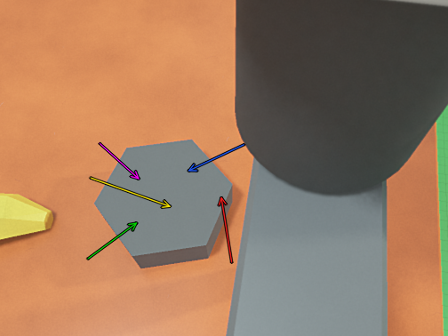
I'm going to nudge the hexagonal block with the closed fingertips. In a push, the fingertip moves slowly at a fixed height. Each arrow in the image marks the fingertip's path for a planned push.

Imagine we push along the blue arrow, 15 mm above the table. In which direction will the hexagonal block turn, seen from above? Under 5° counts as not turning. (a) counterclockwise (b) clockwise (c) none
a
